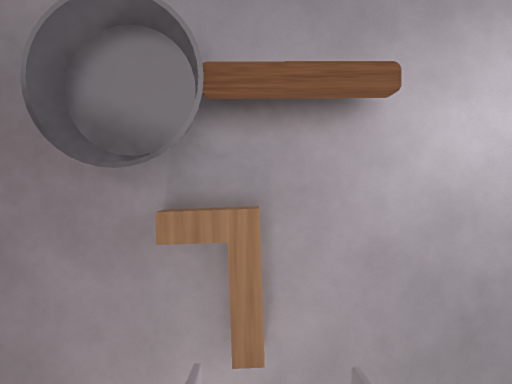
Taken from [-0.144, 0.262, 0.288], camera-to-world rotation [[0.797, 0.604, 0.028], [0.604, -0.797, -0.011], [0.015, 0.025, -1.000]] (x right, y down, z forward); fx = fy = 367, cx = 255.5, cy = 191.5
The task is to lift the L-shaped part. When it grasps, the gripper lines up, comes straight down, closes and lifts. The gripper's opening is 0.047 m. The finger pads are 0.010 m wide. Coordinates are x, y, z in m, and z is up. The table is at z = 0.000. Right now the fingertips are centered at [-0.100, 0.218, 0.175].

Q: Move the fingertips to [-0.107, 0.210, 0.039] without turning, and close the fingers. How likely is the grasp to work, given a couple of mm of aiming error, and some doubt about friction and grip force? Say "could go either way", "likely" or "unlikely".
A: unlikely

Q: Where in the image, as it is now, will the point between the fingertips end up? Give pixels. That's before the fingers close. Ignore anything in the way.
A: [247, 276]
